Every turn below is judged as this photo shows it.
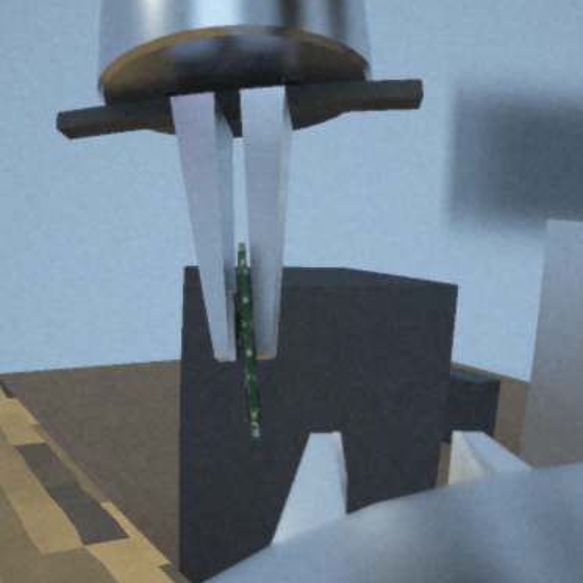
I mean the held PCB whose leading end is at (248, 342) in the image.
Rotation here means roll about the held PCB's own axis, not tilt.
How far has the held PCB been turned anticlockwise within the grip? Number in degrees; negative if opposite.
+1
